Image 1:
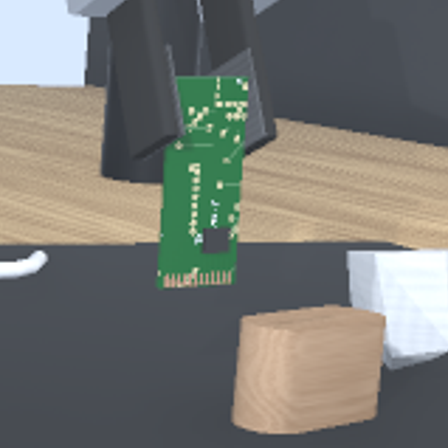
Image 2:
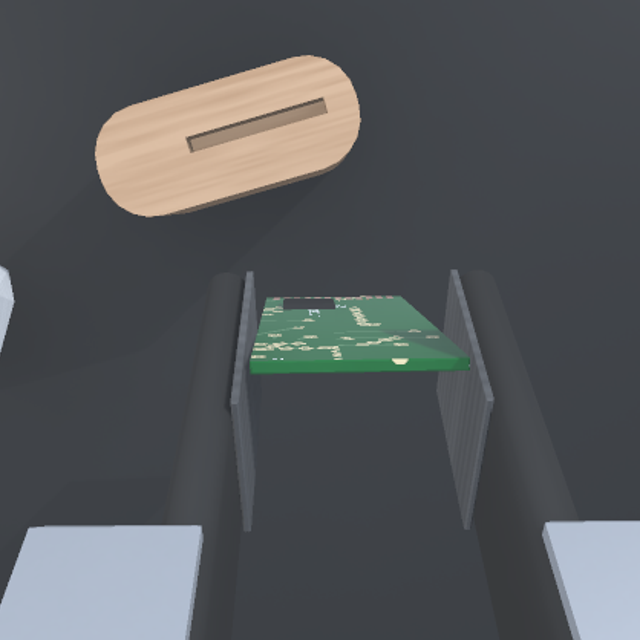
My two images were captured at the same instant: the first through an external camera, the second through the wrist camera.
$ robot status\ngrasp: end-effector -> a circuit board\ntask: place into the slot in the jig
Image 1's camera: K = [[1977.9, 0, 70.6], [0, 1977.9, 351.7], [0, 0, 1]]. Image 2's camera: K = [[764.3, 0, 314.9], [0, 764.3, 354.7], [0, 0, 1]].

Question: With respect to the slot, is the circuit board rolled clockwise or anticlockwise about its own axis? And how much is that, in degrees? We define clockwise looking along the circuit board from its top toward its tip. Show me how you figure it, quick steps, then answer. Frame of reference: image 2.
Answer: Across its tip, its midline runs from [266, 301] to [400, 299]
Matched to the slot, that would run from [269, 319] to [398, 282]
So it's rolled about 15° clockwise
So: 15° clockwise

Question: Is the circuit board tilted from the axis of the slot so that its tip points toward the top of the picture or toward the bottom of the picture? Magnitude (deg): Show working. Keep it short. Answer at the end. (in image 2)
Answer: Tip at [333, 300]
50 mm back along its center line: [353, 348]
If it were straight, that would be at [342, 348]
The difference has a component of 0.3 px toward the bottom of the picture
At about 7.33 px/mm, that's 0.3 / 7.33 = 0.0 mm
Its top leans asin(0.0 / 50) = 0° that way
So: 0°

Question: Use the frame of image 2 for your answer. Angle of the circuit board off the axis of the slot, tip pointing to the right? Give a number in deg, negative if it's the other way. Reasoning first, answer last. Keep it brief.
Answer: Tip at [333, 300]
50 mm back along its center line: [353, 348]
If it were straight, that would be at [342, 348]
The difference has a component of 11.0 px to the right
At about 7.46 px/mm, that's 11.0 / 7.46 = 1.5 mm
Its top leans asin(1.5 / 50) = 2° that way, so its tip points to the left
So: -2

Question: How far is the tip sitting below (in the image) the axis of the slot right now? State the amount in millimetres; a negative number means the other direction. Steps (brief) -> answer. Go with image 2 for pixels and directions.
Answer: Tip at [333, 300], slot at [256, 125]
Gap along the axis ≈ 3.7 mm
Pushed straight in, it lands at [333, 298]
Its miss has a component of 173.3 px toward the bottom of the picture
Scale that way ≈ 5.12 px/mm
Offset = 173.3 / 5.12 = 33.8 mm
So: 33.8

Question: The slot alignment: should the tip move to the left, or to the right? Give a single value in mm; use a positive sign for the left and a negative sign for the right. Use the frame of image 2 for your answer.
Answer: 15.1

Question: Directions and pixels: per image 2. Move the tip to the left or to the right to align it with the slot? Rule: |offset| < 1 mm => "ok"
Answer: left
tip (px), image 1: [195, 286]
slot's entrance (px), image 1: [303, 320]
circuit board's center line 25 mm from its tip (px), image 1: [201, 201]
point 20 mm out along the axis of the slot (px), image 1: [310, 250]
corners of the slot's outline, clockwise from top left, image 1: [268, 323], [329, 315], [338, 317], [276, 325]
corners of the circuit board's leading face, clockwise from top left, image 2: [266, 297], [400, 295], [400, 303], [267, 305]
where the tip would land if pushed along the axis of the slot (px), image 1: [194, 298]

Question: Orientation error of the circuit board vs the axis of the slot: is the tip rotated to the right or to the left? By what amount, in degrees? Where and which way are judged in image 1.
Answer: 1° right
